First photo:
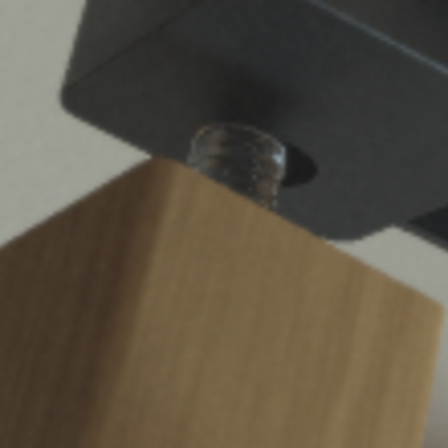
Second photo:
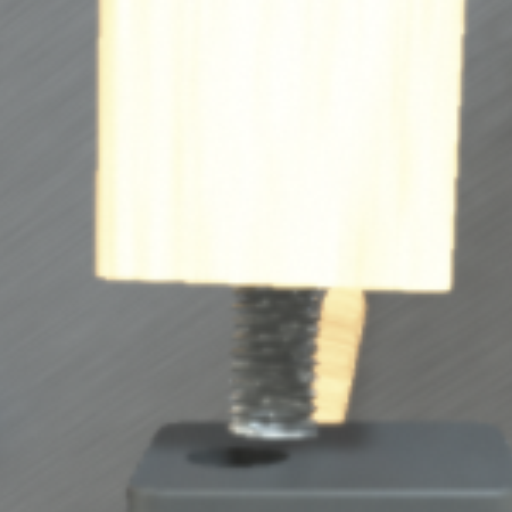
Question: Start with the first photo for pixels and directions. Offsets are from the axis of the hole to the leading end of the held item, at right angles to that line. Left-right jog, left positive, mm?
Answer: -2.4 mm
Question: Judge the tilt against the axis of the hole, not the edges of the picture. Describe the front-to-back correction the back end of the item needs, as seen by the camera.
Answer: Leaning away from the camera
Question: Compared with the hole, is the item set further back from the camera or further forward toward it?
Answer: Further forward
